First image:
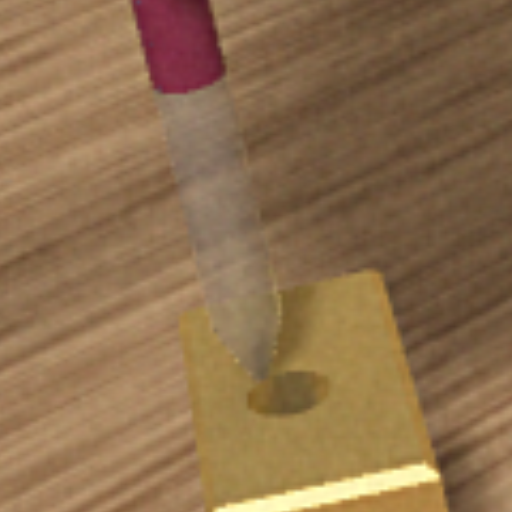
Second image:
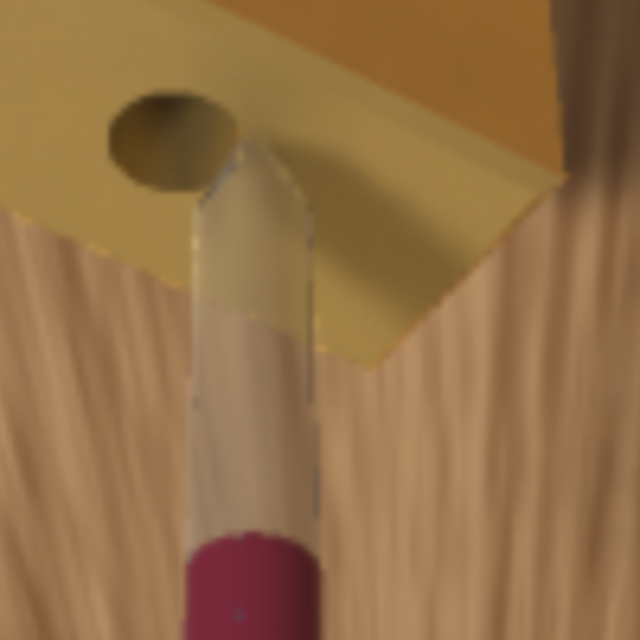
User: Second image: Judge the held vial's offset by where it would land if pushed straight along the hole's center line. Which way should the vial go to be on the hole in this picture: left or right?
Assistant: left
